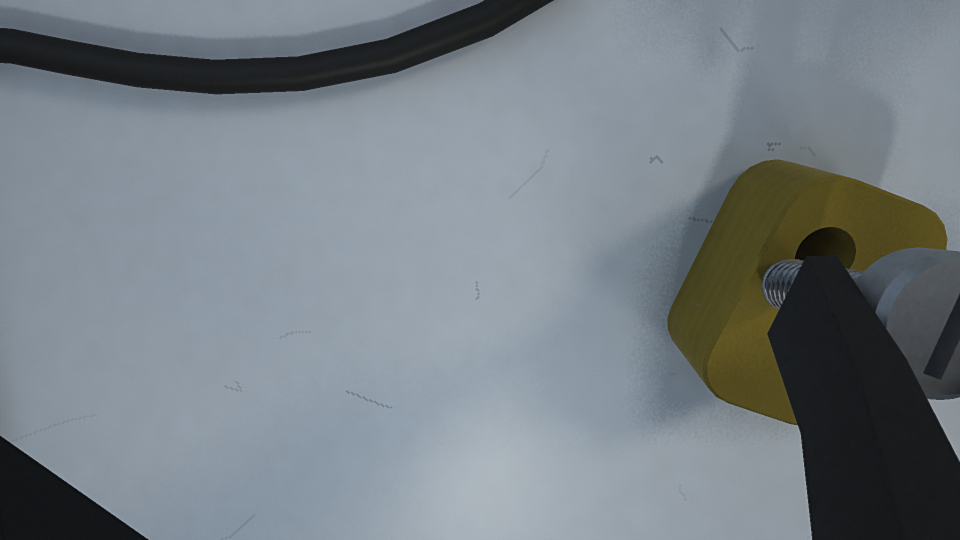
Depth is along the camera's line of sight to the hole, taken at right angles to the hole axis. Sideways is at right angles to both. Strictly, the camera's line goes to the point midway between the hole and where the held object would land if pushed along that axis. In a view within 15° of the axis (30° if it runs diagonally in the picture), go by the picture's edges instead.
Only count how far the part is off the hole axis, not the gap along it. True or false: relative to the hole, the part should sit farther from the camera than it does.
True
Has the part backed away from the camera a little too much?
No
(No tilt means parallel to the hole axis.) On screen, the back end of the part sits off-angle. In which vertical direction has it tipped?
Up
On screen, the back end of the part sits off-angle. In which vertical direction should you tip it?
Down
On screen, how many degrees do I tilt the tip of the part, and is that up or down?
10°, up
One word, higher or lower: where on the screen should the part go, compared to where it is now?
higher
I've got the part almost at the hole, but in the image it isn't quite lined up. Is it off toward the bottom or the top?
bottom
